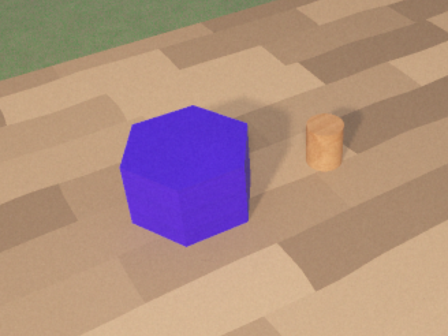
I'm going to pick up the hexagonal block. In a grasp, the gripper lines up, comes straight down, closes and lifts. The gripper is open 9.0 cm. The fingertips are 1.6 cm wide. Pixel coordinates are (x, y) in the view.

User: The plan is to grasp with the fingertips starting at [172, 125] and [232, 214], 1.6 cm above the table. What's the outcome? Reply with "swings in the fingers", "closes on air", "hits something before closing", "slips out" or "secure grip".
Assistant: secure grip
